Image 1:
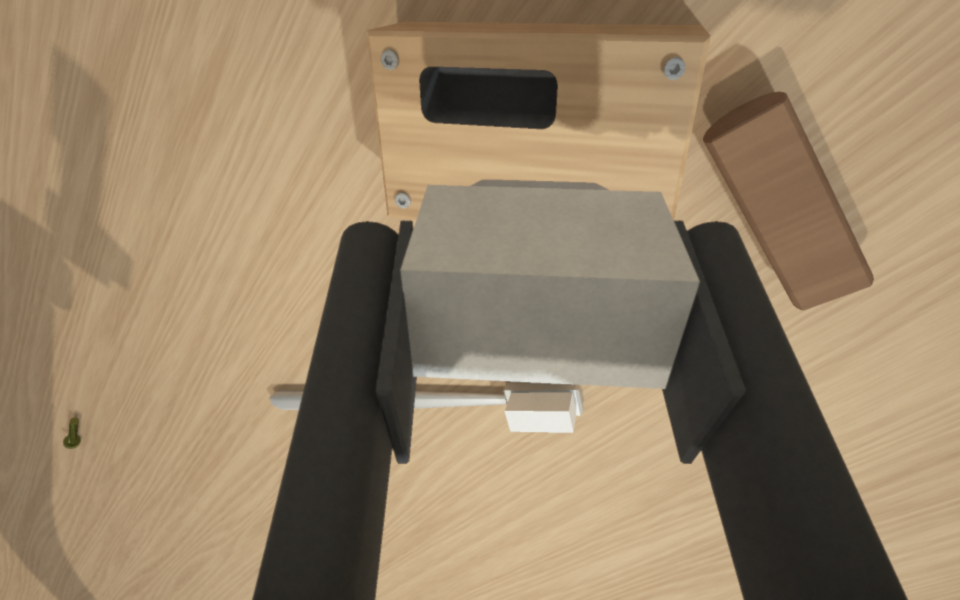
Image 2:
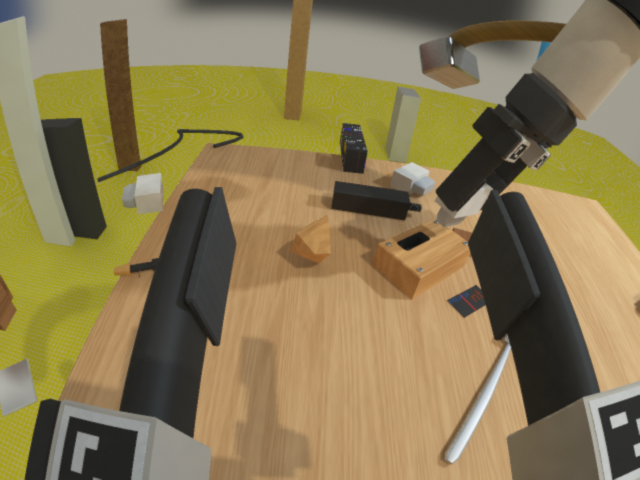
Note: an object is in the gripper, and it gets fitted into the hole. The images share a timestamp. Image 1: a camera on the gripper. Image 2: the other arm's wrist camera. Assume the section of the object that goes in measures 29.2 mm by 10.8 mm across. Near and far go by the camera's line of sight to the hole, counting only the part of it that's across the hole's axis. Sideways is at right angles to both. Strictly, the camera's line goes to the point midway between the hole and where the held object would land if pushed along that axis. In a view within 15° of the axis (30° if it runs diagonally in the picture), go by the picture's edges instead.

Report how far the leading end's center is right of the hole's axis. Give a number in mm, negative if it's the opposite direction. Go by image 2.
19.5
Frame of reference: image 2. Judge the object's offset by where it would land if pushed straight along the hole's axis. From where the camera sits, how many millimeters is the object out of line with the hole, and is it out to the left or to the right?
19.5 mm, to the right
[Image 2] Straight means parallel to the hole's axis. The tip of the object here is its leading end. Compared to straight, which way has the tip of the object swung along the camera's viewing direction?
Toward the camera
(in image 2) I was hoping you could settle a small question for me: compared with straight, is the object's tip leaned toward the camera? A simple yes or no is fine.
Yes
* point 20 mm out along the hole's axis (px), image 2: [421, 219]
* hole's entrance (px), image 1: [486, 98]
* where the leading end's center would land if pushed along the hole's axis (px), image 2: [439, 244]
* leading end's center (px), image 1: [537, 202]
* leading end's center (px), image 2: [447, 222]
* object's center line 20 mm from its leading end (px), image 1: [539, 262]
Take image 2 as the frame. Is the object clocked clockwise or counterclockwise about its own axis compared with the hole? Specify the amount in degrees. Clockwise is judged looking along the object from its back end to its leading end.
2 degrees clockwise
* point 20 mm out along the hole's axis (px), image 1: [458, 120]
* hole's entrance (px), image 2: [414, 240]
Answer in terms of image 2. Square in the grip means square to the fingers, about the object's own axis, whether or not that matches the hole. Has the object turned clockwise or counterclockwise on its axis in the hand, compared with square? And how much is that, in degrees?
0 degrees
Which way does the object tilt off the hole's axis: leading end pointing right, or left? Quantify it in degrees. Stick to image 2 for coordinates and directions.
11 degrees left
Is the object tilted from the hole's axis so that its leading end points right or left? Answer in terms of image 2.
left
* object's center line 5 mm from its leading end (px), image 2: [451, 216]
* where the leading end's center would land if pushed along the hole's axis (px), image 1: [554, 166]
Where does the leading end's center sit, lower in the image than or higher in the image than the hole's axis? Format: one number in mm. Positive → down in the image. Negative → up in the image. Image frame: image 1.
13.6
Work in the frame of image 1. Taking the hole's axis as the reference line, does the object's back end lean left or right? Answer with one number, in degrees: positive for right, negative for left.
11
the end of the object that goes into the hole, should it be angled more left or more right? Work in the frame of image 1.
right
